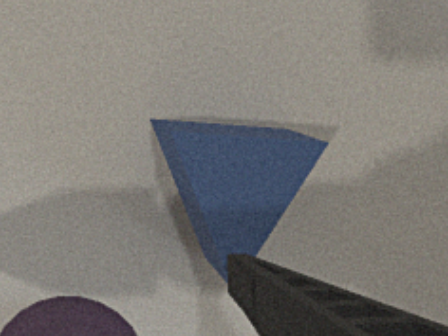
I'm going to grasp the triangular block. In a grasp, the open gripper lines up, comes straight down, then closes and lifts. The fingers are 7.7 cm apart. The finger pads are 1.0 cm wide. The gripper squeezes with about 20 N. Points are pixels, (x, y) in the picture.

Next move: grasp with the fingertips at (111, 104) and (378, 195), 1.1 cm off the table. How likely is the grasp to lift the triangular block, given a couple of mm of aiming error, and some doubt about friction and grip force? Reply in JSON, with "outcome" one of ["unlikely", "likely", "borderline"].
{"outcome": "likely"}
